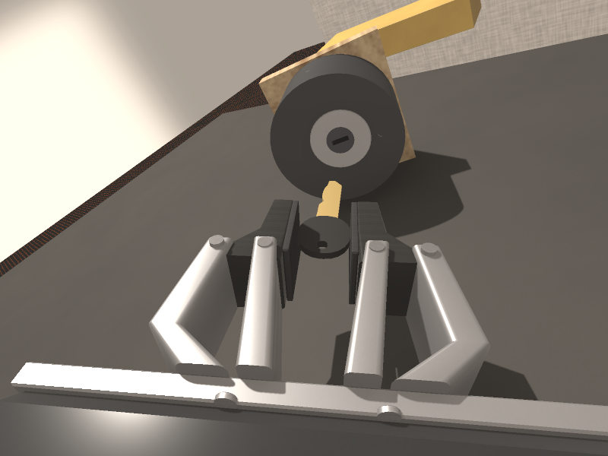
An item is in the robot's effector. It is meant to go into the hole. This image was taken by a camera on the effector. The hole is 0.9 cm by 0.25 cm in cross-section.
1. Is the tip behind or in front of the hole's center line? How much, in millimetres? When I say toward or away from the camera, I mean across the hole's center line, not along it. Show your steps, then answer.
Tip at (332, 182), hole at (340, 140)
Gap along the axis ≈ 40.4 mm
Pushed straight in, it lands at (335, 143)
Its miss has a component of 3.2 px away from the viewer
Scale that way ≈ 1.8 px/mm
Offset = 3.2 / 1.8 = 1.8 mm
Answer: 1.8 mm behind
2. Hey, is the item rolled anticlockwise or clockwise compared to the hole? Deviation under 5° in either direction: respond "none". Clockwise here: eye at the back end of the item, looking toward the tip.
clockwise
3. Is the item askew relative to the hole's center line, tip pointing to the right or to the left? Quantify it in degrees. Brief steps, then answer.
Tip at (332, 182)
30 mm back along its center line: (324, 230)
If it were straight, that would be at (329, 224)
The difference has a component of 4.1 px to the left
At about 2.68 px/mm, that's 4.1 / 2.68 = 1.5 mm
Its back end leans asin(1.5 / 30) = 3° that way, so its tip points to the right
Answer: 3° right
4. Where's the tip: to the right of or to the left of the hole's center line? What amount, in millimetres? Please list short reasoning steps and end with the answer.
Tip at (332, 182), hole at (340, 140)
Gap along the axis ≈ 40.4 mm
Pushed straight in, it lands at (335, 143)
Its miss has a component of 4.8 px to the left
Scale that way ≈ 1.93 px/mm
Offset = 4.8 / 1.93 = 2.5 mm
Answer: 2.5 mm left
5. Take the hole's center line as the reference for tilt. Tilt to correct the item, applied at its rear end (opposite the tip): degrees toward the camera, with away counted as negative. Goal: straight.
6°
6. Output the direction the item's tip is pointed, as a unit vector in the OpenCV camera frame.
[0.15, -0.69, 0.71]
